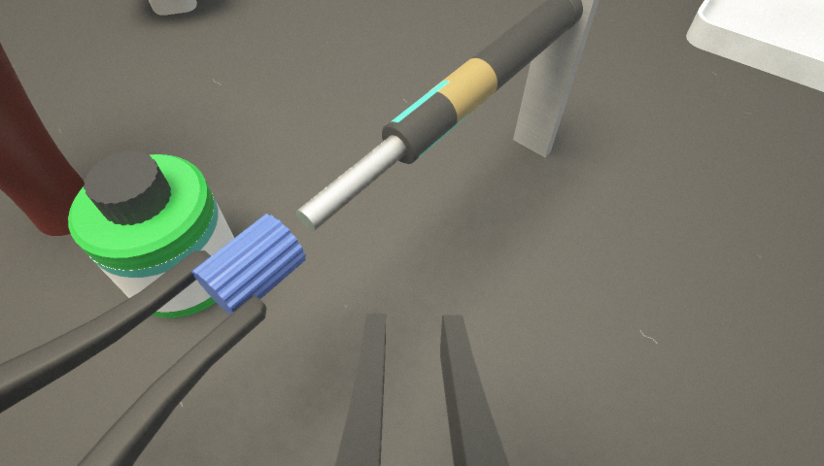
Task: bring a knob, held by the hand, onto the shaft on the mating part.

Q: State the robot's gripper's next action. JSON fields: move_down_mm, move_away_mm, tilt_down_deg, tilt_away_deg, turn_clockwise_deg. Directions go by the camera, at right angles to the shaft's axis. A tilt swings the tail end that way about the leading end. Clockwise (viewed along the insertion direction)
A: {"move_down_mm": 0.0, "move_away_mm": 0.0, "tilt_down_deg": 0, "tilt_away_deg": 0, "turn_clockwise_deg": 0}
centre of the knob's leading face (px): (284, 237)
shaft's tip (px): (305, 221)
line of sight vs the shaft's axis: 72 degrees
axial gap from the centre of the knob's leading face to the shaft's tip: 0.0075 m
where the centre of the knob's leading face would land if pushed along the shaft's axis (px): (305, 221)
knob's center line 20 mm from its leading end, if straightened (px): (224, 287)
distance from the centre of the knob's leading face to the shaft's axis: 0.0000 m
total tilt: 0 degrees
